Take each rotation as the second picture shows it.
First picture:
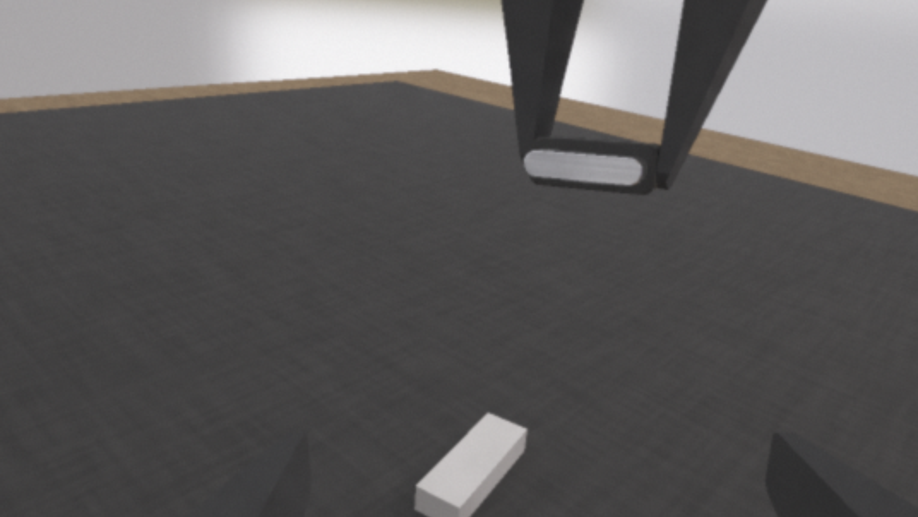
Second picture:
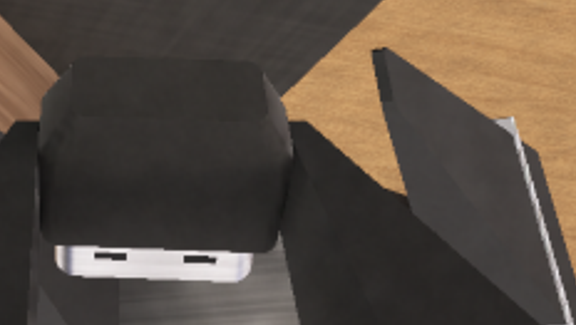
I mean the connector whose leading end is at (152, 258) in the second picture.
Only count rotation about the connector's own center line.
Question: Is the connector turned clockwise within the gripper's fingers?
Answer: Yes
